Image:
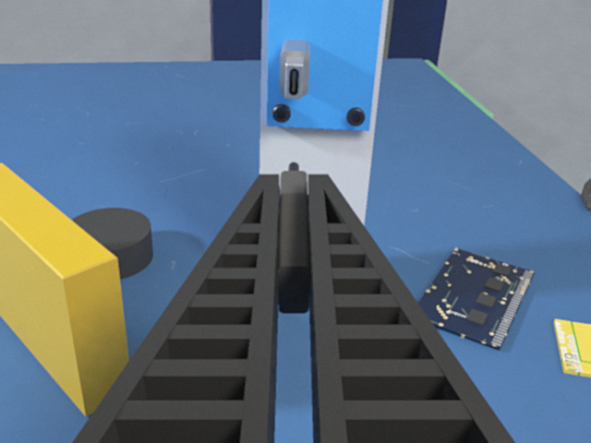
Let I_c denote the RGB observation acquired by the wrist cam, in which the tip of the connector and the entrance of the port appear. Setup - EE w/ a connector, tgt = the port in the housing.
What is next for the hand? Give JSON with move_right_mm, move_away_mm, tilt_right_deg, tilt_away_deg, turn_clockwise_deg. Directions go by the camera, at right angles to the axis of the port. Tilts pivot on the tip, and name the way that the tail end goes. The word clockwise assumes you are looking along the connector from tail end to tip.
{"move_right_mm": -1.7, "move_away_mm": -1.7, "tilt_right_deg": -2, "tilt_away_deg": -1, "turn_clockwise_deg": 2}
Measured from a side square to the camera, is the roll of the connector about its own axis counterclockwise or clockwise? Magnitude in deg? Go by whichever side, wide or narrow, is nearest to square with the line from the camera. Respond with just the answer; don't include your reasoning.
0°
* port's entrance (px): (293, 82)
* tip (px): (293, 177)
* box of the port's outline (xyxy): [288, 68, 299, 95]
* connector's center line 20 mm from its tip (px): (293, 222)
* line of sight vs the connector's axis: 28°
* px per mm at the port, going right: 3.2
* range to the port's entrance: 21.2 cm
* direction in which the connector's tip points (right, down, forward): [0.00, -0.52, 0.85]
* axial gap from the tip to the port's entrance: 0.0642 m
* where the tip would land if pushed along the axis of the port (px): (298, 87)
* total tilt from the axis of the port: 2°
